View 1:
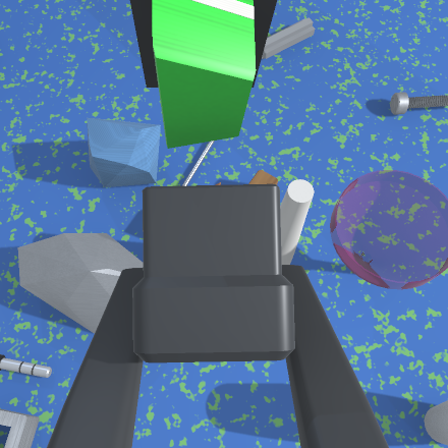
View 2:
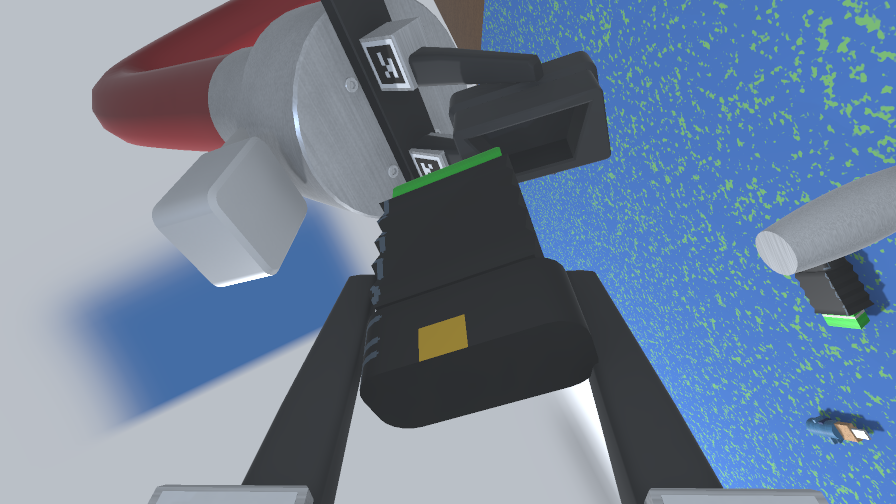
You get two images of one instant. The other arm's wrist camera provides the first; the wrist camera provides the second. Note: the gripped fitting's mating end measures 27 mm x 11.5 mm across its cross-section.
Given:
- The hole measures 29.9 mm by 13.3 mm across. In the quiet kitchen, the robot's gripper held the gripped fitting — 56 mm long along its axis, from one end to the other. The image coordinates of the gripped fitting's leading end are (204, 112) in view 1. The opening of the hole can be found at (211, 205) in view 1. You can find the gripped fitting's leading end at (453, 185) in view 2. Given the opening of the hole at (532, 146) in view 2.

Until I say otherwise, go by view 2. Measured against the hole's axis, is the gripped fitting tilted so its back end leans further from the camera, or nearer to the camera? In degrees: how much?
1 deg nearer

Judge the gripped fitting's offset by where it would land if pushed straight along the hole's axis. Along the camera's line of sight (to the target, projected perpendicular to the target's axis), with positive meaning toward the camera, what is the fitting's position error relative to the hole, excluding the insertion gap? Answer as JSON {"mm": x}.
{"mm": -3.3}

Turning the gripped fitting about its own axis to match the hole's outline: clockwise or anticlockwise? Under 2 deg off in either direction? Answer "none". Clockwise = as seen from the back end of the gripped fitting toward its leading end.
clockwise

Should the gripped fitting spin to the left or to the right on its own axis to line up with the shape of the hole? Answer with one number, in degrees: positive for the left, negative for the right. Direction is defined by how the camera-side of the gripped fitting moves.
-3
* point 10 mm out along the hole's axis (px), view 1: (210, 149)
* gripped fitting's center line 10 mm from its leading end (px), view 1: (202, 42)
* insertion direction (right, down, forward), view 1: [0.02, 1.00, -0.05]
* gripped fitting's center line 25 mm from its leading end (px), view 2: (461, 248)
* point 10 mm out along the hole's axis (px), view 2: (537, 166)
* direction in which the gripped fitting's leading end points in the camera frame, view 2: [-0.05, -0.62, 0.78]
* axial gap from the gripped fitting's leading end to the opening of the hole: 9.2 mm
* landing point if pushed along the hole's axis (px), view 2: (454, 166)
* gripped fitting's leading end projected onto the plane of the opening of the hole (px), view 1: (205, 181)
